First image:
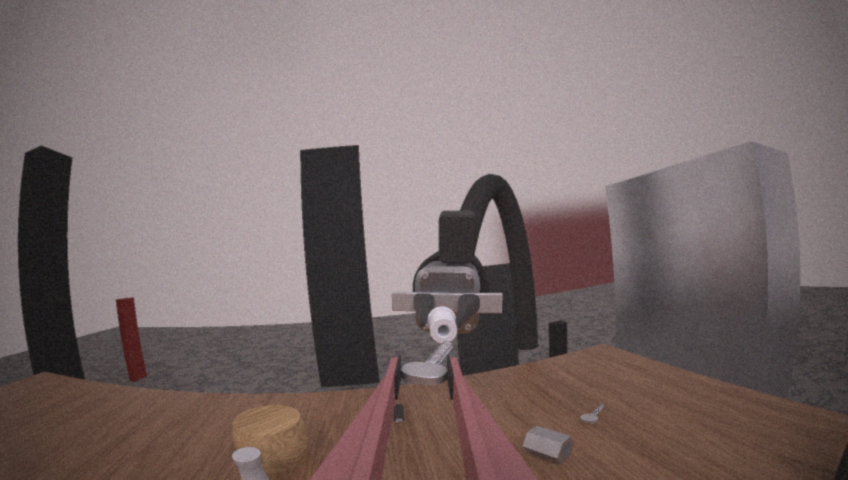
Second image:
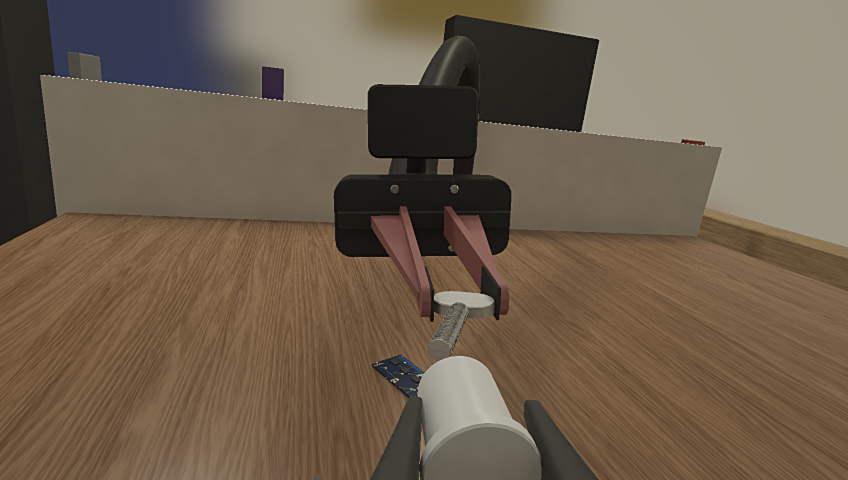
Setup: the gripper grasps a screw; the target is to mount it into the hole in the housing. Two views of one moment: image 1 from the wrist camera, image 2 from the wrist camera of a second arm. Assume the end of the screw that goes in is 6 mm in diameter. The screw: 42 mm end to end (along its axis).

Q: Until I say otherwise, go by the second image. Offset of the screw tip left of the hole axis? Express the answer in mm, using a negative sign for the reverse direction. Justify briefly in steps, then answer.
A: Tip at (439, 350), hole at (456, 390)
Gap along the axis ≈ 20.5 mm
Pushed straight in, it lands at (452, 397)
Its miss has a component of 5.6 px left
Scale that way ≈ 5.05 px/mm
Offset = 5.6 / 5.05 = 1.1 mm
Answer: 1.1
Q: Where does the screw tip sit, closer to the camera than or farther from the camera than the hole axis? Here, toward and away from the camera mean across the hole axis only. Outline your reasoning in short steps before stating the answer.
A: The second image: tip at (439, 350), hole at (456, 390)
The first image: tip at (447, 345), hole at (443, 331)
Let g be the gap along the axis, d the offset away from the second image's camera, and s the offset to the right in the second image
s ≈ -1.1 mm
In the second image it looks 10.0 mm out along the axis: 0.54 g - 0.84 d - 0.01 s = 10.0
In the first image it looks 7.6 mm out along the axis: 0.29 g + 0.85 d - 0.44 s = 7.6
Solving: g = 20.6 mm, d = 1.3 mm
Answer: farther
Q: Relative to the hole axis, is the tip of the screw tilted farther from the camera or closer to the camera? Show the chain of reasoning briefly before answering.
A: Tip at (439, 350)
30 mm back along its center line: (460, 309)
If it were straight, that would be at (426, 305)
The difference has a component of 11.1 px farther from the camera
At about 3.06 px/mm, that's 11.1 / 3.06 = 3.6 mm
Its rear end leans asin(3.6 / 30) = 7° that way, so its tip points closer to the camera
Answer: closer
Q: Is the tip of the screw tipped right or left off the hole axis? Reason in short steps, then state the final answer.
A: Tip at (439, 350)
30 mm back along its center line: (460, 309)
If it were straight, that would be at (426, 305)
The difference has a component of 31.4 px right
At about 3.28 px/mm, that's 31.4 / 3.28 = 9.6 mm
Its rear end leans asin(9.6 / 30) = 19° that way, so its tip points left
Answer: left
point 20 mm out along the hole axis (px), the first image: (445, 342)
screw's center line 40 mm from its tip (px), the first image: (419, 377)
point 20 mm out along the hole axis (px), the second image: (442, 345)
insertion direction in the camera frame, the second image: [0.10, 0.23, -0.97]
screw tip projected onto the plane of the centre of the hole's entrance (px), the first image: (444, 333)
